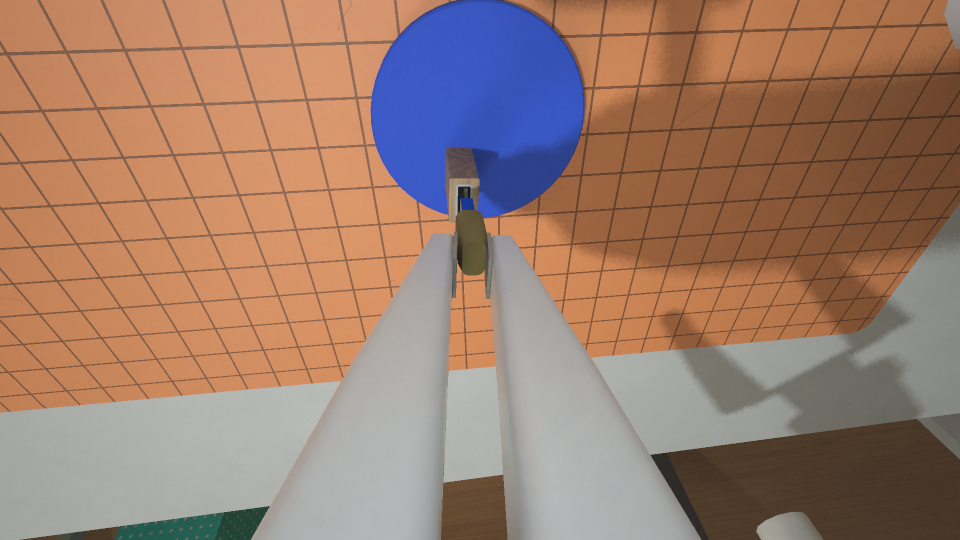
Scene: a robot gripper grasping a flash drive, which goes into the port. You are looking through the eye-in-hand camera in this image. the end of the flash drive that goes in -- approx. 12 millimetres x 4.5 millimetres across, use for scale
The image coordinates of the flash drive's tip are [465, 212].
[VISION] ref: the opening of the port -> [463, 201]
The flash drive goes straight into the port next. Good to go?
Yes. It's lined up and straight, so push it straight in.

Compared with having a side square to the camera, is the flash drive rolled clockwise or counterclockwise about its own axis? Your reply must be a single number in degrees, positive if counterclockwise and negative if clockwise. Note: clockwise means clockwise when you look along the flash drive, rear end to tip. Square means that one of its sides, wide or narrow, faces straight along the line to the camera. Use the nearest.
-10

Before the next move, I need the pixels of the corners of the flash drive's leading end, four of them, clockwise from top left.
[460, 197], [472, 197], [471, 226], [459, 227]

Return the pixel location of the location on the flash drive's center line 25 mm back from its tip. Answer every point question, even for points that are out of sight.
[472, 250]

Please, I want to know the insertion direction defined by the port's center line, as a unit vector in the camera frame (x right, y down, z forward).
[-0.11, -0.59, 0.80]

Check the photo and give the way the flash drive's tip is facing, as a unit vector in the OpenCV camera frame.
[-0.11, -0.59, 0.80]

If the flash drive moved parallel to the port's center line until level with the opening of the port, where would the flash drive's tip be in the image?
[463, 201]
